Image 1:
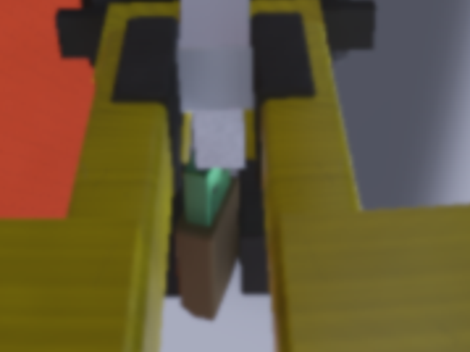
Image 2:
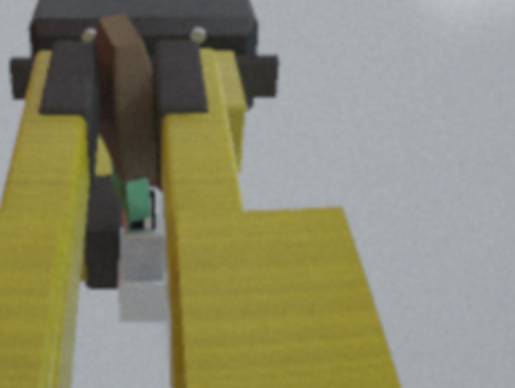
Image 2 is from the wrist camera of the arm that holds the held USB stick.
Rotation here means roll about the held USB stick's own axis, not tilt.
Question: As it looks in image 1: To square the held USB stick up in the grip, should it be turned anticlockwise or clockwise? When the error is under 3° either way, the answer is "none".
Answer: Anticlockwise
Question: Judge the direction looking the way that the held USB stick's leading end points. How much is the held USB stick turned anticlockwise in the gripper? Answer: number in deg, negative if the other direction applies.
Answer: 17
